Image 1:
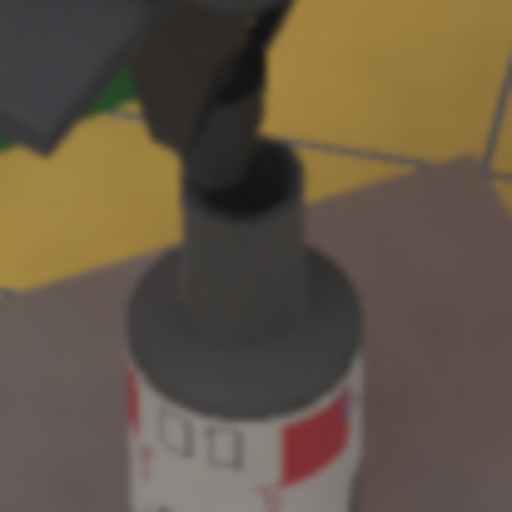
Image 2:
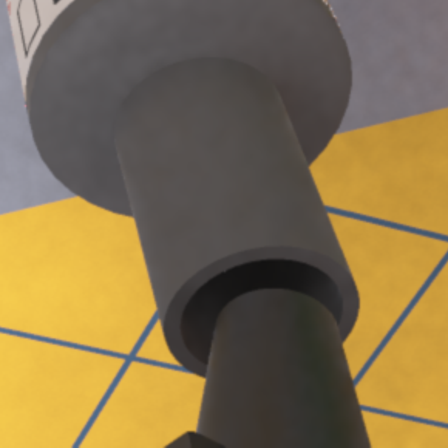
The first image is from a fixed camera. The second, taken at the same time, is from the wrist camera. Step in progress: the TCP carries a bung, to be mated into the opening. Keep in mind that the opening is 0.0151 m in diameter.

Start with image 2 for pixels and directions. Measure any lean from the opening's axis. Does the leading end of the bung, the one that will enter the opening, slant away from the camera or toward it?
away
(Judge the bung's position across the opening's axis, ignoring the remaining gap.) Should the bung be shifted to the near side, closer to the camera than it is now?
No
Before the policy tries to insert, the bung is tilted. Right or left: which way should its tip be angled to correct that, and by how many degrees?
Left, 12 degrees
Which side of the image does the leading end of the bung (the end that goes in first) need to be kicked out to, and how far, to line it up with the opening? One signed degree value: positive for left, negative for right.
12°
